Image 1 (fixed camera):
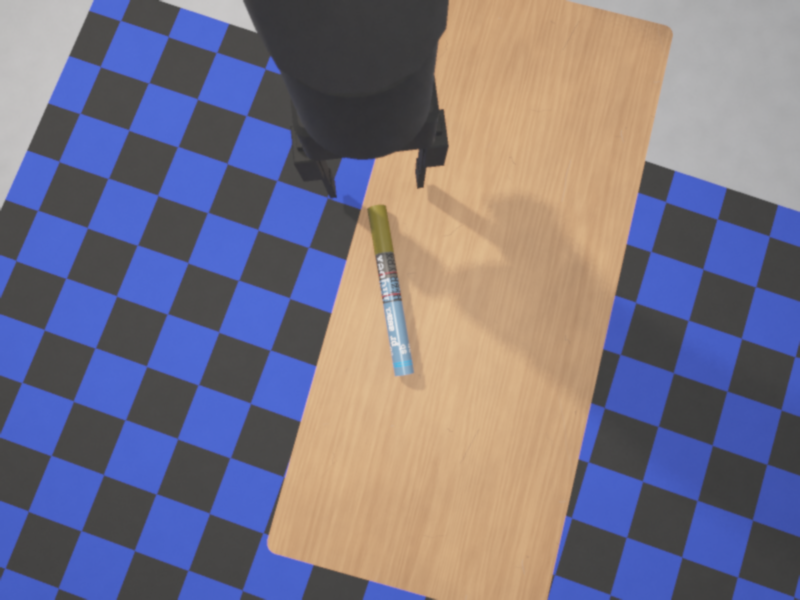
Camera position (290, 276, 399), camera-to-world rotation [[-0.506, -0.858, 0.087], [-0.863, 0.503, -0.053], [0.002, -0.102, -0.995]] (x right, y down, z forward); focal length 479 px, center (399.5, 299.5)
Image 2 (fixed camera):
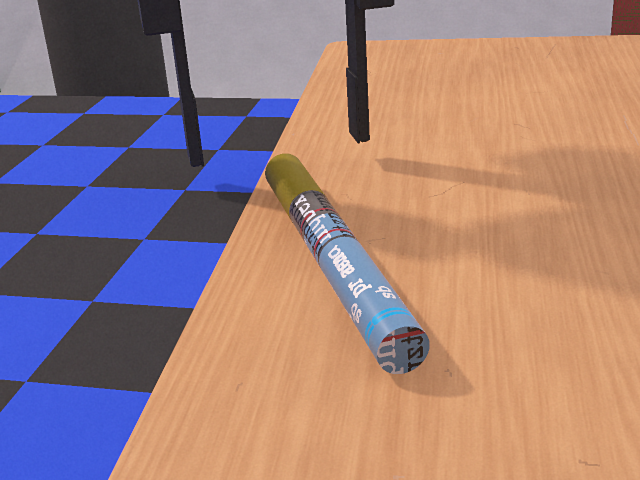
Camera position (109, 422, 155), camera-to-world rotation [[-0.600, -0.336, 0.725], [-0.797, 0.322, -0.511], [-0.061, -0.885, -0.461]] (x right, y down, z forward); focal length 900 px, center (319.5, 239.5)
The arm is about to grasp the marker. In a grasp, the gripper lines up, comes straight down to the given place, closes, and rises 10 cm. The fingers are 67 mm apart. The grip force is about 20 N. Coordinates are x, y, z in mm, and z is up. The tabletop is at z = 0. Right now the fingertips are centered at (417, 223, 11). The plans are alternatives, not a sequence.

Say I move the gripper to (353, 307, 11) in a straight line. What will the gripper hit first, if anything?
The marker

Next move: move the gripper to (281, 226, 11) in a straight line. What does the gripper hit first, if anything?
The marker

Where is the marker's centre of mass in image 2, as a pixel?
(332, 243)

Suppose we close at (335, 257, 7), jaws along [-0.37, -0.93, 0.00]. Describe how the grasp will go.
It's held firmly, and lifts cleanly.

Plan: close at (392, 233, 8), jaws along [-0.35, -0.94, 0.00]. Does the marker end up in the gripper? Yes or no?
Yes

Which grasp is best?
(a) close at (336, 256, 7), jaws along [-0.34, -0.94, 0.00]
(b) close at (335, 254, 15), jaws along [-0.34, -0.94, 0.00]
(a)

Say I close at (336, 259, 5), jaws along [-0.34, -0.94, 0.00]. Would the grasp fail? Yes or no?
No

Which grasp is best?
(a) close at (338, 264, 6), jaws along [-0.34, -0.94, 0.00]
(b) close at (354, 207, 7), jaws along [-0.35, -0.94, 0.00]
(a)

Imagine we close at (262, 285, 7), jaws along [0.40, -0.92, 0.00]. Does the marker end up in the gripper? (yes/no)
no

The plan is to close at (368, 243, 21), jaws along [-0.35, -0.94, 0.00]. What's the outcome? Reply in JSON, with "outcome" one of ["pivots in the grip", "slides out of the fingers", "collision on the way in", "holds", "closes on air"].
{"outcome": "closes on air"}

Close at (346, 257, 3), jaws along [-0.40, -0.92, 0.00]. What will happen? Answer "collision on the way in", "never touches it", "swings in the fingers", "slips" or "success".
success
